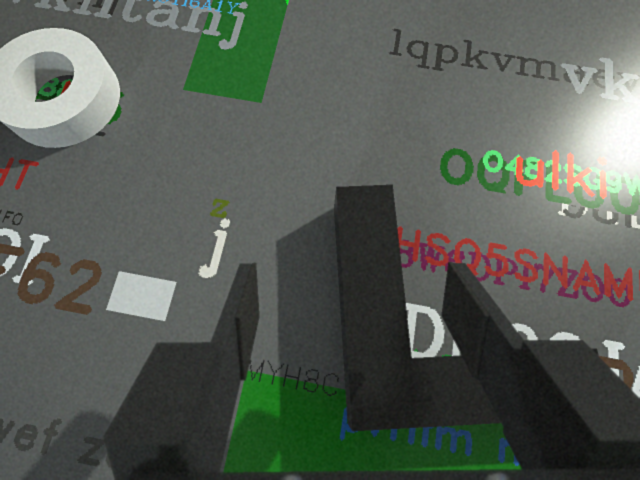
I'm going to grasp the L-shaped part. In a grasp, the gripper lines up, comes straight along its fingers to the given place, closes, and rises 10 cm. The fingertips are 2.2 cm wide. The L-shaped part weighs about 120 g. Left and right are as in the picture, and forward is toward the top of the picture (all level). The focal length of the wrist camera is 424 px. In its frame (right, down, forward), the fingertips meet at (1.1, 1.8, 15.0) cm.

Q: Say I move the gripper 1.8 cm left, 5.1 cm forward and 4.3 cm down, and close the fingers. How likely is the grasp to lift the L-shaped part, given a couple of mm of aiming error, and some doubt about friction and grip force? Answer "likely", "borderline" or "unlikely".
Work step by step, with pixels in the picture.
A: Open fingertips: (237, 203) and (373, 203)
Their height above the table: 1.7 cm
Way in: a finger hits the L-shaped part at (379, 239).
Answer: unlikely

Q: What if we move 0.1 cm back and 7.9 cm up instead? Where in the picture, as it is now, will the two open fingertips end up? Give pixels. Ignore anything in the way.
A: (200, 212) and (574, 211)

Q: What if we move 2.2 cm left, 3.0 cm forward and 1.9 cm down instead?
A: (215, 227) and (373, 227)
